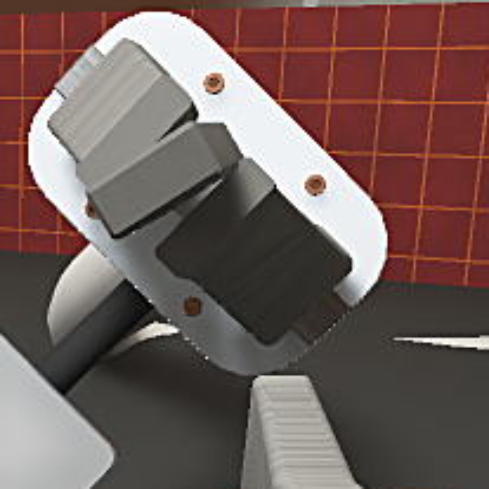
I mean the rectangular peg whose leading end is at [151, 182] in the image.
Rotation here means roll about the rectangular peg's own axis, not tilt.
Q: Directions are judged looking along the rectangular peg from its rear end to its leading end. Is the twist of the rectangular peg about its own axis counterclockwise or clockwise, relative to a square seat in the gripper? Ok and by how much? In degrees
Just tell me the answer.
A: counterclockwise, 14°

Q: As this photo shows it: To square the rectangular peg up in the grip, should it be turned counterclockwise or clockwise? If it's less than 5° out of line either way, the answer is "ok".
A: counterclockwise
